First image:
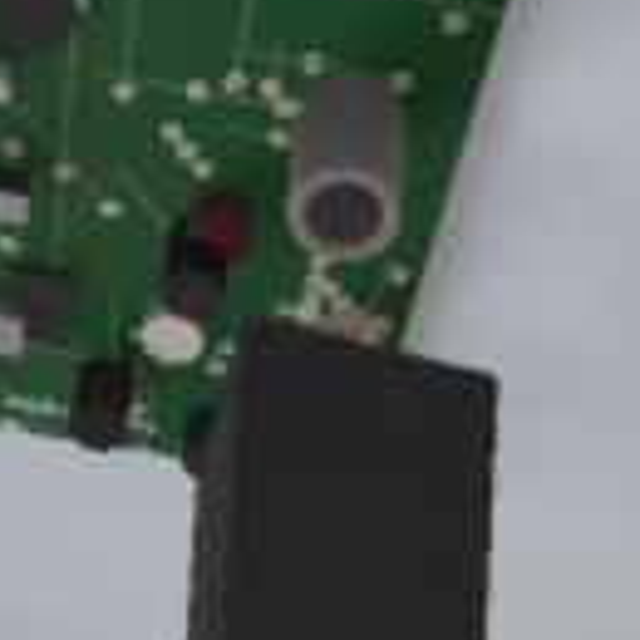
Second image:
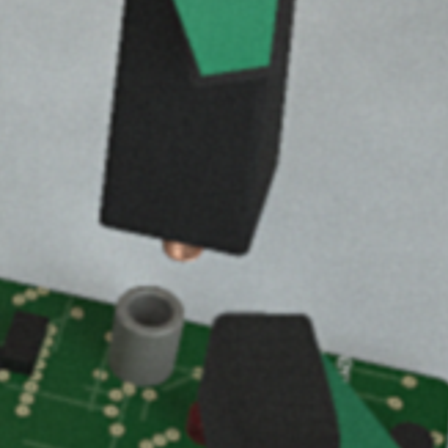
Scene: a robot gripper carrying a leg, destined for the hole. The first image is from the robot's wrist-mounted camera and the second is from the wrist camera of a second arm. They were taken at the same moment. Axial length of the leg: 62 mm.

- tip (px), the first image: [346, 349]
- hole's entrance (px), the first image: [346, 216]
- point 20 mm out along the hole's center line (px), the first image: [339, 377]
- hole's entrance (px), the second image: [150, 308]
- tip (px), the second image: [182, 247]
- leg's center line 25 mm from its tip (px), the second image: [197, 119]
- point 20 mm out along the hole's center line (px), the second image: [168, 216]
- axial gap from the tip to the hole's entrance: 13.5 mm
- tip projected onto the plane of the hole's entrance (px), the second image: [170, 308]
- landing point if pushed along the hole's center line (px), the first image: [350, 244]
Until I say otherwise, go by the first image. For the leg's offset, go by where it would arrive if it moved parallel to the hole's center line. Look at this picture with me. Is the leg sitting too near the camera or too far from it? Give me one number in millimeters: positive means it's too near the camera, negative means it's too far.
-2.9 mm
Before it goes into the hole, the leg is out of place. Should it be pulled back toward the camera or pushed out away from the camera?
Pulled back
